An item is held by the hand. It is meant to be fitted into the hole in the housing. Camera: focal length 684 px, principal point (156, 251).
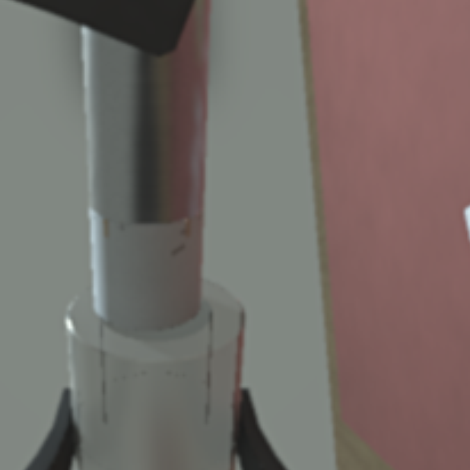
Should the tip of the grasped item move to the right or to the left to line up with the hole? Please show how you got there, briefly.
Tip at (147, 304), hole at (156, 310)
Gap along the axis ≈ 0.3 mm
Pushed straight in, it lands at (147, 305)
Its miss has a component of 8.2 px to the left
Scale that way ≈ 5.1 px/mm
Offset = 8.2 / 5.1 = 1.6 mm
So: right
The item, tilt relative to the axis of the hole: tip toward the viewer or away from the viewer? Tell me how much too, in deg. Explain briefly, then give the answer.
If it were straight, the item would be seen about 61° from end-on
It's seen about 61° from end-on
Its rear end leans 61 - 61 = 0°
So: 0°
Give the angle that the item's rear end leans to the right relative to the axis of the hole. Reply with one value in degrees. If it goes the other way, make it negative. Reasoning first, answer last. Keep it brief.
Tip at (147, 304)
30 mm back along its center line: (147, 157)
If it were straight, that would be at (147, 157)
The difference has a component of 0.0 px to the right
At about 5.6 px/mm, that's 0.0 / 5.6 = 0.0 mm
Its rear end leans asin(0.0 / 30) = 0° that way
So: 0
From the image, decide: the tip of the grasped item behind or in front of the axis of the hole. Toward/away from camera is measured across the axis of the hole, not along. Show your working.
Tip at (147, 304), hole at (156, 310)
Gap along the axis ≈ 0.3 mm
Pushed straight in, it lands at (147, 305)
Its miss has a component of 4.9 px away from the viewer
Scale that way ≈ 2.54 px/mm
Offset = 4.9 / 2.54 = 1.9 mm
So: behind
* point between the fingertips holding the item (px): (183, 14)
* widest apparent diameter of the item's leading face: 106 px
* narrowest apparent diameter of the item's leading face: 52 px
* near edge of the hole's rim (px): (156, 341)
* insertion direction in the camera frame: [0.00, 0.91, 0.42]
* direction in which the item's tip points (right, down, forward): [0.00, 0.91, 0.42]
